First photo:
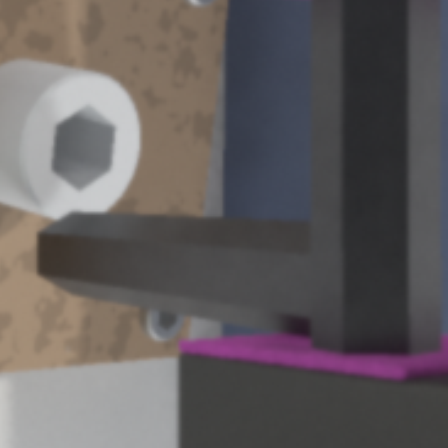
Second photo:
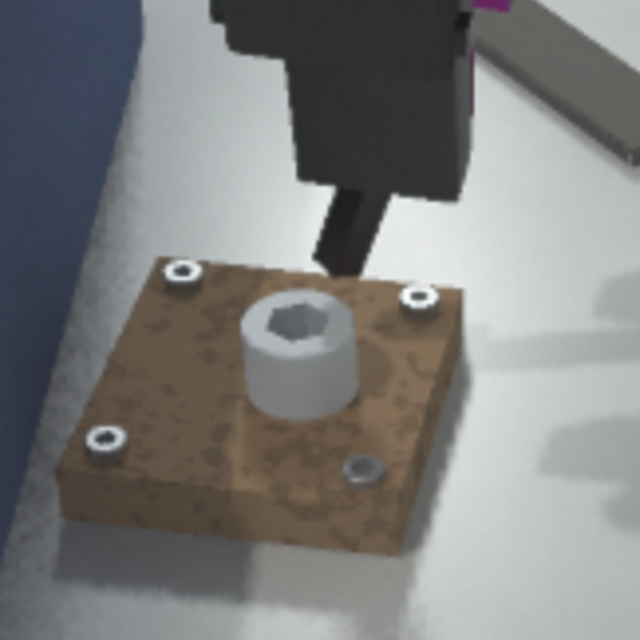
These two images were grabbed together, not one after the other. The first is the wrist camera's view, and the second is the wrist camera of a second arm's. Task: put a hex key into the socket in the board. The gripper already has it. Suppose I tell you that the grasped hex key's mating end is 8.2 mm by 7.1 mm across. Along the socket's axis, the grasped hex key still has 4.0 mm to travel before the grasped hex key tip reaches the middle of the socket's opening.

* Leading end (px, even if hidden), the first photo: [69, 252]
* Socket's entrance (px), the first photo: [83, 148]
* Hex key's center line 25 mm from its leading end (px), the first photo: [172, 264]
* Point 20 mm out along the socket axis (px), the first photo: [222, 182]
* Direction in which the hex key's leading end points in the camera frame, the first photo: [-0.30, 0.01, 0.95]
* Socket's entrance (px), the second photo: [297, 322]
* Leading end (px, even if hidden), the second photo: [338, 258]
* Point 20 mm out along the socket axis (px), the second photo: [288, 197]
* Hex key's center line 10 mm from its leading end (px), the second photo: [356, 210]
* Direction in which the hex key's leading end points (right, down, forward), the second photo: [-0.34, 0.54, 0.77]
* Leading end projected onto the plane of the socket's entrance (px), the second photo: [340, 282]
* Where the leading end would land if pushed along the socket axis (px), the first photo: [44, 244]
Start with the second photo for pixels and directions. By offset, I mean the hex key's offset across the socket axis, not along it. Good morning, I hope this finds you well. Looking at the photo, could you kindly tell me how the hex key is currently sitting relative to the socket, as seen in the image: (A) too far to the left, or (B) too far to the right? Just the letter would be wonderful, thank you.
B
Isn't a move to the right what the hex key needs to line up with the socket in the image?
No
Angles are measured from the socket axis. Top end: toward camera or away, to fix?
away
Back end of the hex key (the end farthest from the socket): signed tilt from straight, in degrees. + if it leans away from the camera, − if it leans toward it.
-15°
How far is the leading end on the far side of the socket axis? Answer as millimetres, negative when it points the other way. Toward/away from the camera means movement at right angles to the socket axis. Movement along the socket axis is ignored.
+8.4
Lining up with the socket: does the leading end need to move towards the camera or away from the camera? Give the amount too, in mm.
8.4 mm towards
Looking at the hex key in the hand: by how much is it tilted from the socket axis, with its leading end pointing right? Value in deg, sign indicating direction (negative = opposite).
-16
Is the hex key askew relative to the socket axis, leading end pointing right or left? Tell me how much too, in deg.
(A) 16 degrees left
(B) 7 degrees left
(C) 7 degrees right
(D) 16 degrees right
A
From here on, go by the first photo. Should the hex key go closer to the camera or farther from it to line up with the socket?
Farther
